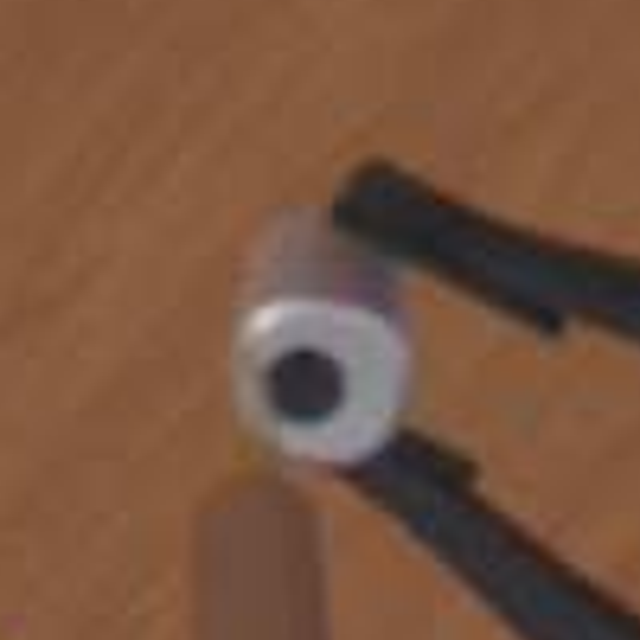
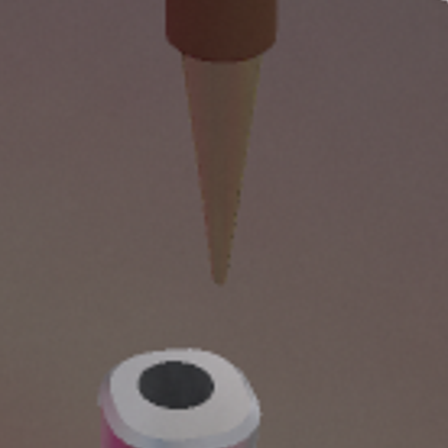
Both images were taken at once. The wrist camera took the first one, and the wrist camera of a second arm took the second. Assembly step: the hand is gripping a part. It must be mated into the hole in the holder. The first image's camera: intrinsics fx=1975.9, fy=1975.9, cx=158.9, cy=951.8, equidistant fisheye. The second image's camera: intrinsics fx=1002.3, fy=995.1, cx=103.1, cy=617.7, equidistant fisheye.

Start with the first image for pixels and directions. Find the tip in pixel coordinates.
(244,345)
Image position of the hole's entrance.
(305,386)
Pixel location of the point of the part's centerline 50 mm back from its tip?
(259,605)
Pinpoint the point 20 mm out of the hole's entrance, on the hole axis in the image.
(298,458)
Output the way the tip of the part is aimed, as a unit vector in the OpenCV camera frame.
[0.01, -0.71, 0.71]
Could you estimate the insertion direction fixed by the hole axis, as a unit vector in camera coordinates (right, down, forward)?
[0.10, -0.63, 0.77]
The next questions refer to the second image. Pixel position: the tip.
(219,280)
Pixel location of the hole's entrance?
(175,384)
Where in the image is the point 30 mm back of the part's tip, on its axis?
(221,87)
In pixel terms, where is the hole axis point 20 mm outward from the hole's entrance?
(181,258)
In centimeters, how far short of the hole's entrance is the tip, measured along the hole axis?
1.06 cm
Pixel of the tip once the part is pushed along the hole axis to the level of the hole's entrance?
(214,342)
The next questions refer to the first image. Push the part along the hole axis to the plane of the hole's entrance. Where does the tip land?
(250,311)
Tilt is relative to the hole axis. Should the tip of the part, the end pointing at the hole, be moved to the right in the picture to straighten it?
Yes
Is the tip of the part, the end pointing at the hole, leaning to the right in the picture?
No
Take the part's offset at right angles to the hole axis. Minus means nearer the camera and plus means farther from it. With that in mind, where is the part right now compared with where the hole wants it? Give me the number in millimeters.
-8.4 mm
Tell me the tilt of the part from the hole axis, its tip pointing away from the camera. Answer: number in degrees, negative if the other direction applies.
-5
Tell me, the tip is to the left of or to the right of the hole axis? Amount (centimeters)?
left, 0.73 cm
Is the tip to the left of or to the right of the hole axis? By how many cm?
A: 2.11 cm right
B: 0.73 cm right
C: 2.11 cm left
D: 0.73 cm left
D
